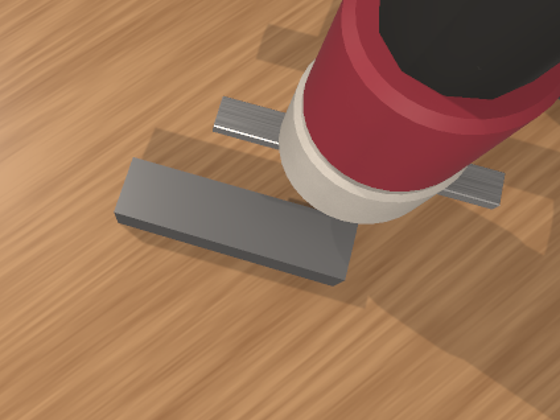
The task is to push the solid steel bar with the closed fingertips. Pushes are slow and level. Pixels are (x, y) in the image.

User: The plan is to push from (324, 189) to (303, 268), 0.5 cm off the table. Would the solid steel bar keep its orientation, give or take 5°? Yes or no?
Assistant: No
